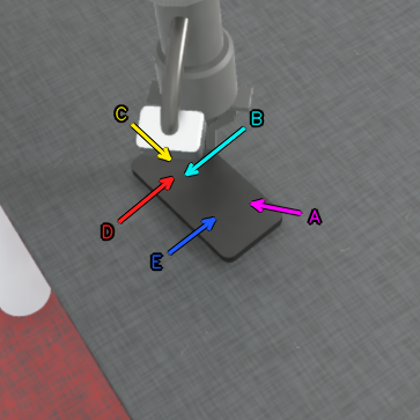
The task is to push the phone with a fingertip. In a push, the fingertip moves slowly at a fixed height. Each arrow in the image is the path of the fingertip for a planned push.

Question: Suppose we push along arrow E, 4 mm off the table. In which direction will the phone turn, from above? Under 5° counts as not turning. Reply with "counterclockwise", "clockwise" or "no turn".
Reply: counterclockwise
